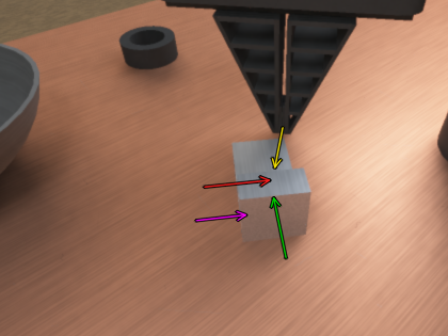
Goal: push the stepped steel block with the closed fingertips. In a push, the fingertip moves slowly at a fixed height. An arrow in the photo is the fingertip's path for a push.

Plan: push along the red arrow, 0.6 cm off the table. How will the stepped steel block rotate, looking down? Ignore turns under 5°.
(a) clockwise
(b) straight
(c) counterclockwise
a
